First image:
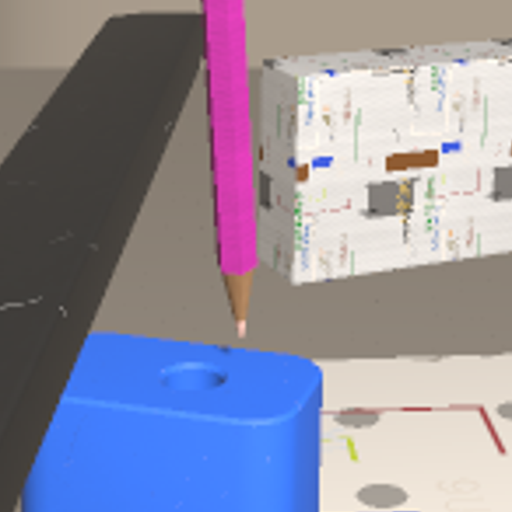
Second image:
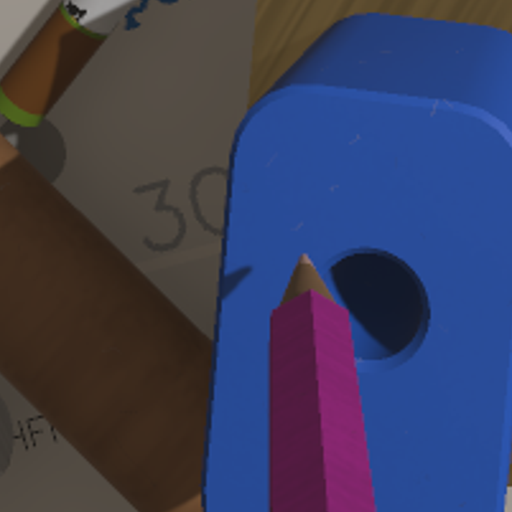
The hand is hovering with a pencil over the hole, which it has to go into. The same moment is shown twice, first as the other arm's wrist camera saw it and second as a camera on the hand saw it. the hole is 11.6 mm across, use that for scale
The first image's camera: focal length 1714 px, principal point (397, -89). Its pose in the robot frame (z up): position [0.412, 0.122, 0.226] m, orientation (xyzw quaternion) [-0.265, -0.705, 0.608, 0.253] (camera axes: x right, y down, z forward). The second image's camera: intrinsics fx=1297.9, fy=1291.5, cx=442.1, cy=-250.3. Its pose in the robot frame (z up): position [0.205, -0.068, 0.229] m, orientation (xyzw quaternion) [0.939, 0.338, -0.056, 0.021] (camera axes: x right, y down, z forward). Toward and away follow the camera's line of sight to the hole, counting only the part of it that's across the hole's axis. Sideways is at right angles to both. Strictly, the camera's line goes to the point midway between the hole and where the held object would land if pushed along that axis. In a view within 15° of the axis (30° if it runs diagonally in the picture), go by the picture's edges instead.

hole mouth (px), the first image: (193, 376)
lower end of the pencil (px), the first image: (241, 336)
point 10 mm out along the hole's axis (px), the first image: (194, 326)
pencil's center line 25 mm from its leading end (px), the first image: (234, 225)
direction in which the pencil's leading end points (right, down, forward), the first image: [0.01, 0.93, 0.37]
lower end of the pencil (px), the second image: (303, 257)
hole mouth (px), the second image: (367, 310)
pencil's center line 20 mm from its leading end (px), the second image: (309, 351)
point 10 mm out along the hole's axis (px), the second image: (349, 354)
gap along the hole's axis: 6.7 mm
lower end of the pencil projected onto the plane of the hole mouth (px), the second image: (317, 233)
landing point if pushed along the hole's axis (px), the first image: (240, 369)

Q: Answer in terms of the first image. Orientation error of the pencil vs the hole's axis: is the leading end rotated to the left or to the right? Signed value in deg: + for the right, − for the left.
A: 4

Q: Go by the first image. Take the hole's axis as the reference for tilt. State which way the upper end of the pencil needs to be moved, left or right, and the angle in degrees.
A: Right, 4 degrees

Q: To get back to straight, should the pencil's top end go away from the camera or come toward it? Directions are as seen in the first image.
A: Away

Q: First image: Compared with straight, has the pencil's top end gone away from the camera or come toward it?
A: Toward

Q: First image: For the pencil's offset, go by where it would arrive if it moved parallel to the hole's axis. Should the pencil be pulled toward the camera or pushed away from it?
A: pulled

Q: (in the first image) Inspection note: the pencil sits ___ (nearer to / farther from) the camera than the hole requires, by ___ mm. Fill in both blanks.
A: Farther from, 3.4 mm
